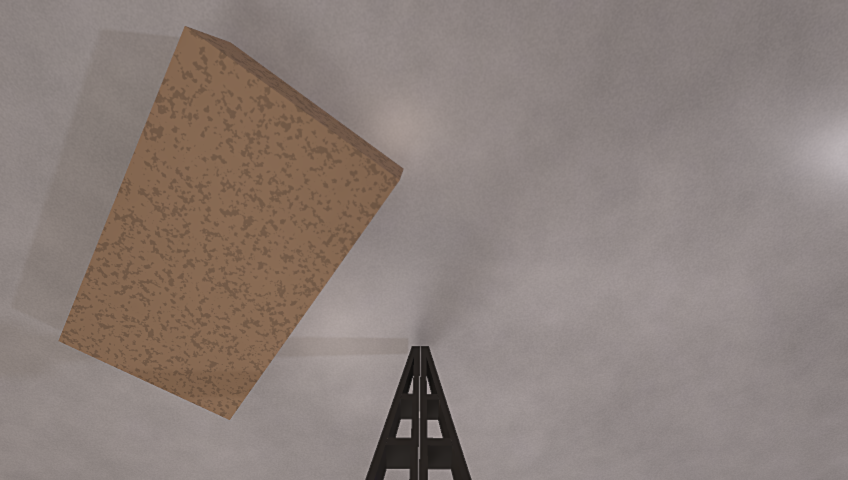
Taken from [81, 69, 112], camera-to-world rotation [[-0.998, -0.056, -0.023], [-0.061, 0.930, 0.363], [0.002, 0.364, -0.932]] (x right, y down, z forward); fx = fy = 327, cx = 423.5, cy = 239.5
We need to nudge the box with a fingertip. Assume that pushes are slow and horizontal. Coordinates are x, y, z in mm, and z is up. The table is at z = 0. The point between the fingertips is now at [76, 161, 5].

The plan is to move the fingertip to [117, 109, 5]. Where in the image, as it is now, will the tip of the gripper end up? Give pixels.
[312, 226]

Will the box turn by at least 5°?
Yes

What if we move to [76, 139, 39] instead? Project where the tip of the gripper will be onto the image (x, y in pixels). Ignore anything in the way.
[423, 375]

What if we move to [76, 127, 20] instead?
[425, 301]

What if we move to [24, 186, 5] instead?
[536, 406]
